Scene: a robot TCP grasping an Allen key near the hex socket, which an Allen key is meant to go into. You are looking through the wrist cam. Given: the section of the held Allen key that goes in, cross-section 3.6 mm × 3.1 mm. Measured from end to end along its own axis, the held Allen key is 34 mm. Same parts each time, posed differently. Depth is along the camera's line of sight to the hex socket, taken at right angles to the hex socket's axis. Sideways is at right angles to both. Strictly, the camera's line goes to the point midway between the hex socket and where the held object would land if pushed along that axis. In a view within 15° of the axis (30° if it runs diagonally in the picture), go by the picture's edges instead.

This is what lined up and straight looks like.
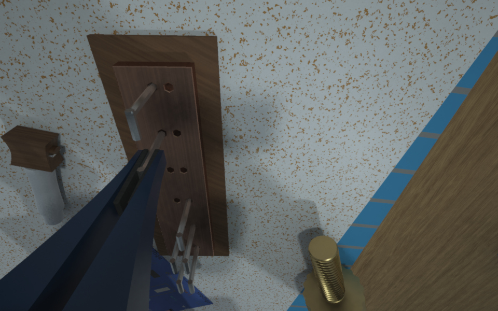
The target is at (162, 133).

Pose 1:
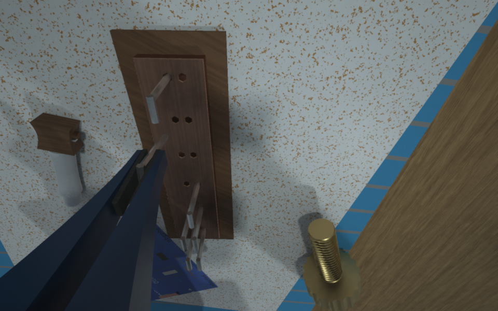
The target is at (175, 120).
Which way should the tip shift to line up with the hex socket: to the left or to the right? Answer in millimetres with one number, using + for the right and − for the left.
+1

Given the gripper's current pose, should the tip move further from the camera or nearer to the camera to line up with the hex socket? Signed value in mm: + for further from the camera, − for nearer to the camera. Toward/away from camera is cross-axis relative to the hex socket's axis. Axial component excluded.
-1

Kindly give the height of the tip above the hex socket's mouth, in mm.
17

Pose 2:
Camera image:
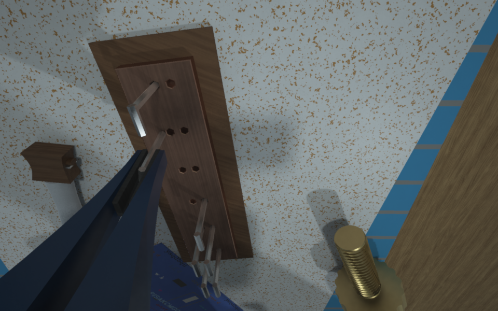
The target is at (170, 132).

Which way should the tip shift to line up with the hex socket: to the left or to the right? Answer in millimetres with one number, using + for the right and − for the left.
+3

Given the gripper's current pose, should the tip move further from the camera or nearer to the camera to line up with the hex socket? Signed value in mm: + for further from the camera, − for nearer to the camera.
-2

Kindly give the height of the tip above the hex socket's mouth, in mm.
0

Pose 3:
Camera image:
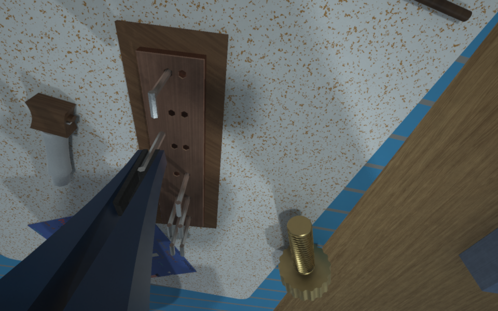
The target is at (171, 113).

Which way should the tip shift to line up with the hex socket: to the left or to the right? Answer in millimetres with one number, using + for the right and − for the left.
-1

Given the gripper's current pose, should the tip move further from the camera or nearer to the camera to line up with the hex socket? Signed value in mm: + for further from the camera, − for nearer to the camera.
+2

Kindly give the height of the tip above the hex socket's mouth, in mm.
24

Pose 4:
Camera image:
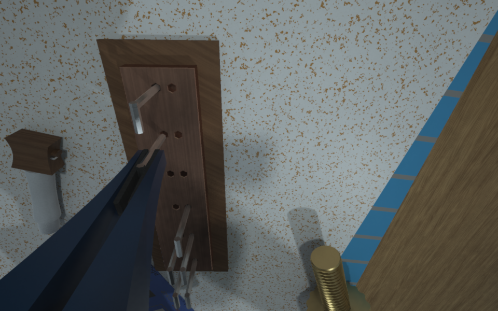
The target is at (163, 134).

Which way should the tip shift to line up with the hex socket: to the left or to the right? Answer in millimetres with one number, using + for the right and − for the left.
0

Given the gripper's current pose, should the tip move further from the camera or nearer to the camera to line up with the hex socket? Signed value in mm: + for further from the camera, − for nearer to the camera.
0

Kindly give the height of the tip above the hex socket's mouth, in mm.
2

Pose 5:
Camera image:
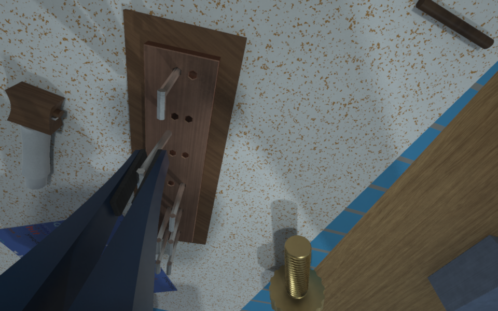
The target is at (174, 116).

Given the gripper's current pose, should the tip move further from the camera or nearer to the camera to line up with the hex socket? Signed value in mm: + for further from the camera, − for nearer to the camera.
-3

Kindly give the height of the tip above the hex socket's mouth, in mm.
11

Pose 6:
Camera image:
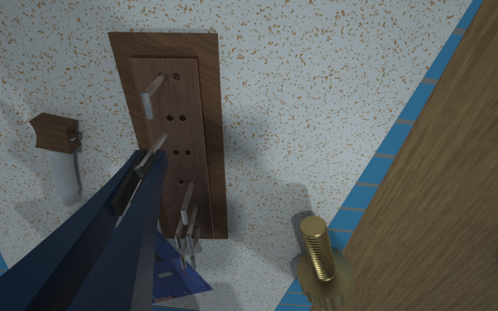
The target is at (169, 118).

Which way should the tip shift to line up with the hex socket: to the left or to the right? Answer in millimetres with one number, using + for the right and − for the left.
-2

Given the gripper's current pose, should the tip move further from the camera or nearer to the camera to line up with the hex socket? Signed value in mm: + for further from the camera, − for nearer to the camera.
+3

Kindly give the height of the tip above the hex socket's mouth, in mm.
23

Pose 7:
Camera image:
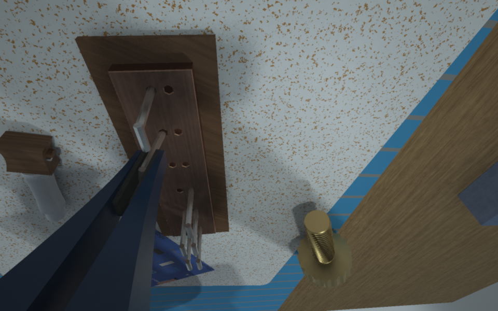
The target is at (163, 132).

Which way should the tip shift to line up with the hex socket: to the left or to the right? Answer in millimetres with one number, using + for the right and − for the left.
0

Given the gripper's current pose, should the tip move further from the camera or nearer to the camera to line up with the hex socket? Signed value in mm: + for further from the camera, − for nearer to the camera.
0

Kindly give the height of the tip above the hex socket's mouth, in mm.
0
